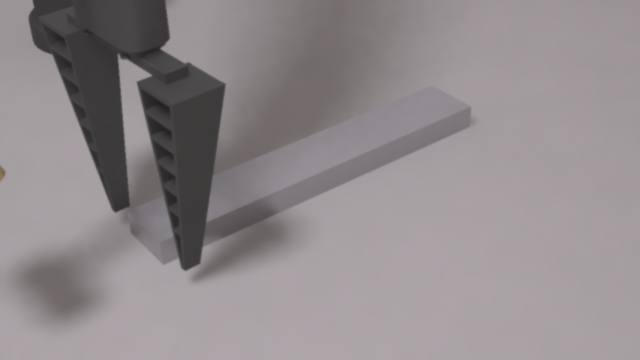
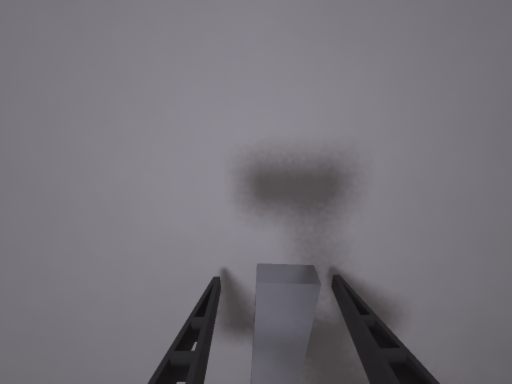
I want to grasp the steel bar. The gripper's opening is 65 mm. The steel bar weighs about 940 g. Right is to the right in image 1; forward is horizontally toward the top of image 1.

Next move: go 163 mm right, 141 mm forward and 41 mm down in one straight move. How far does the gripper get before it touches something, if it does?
About 63 mm
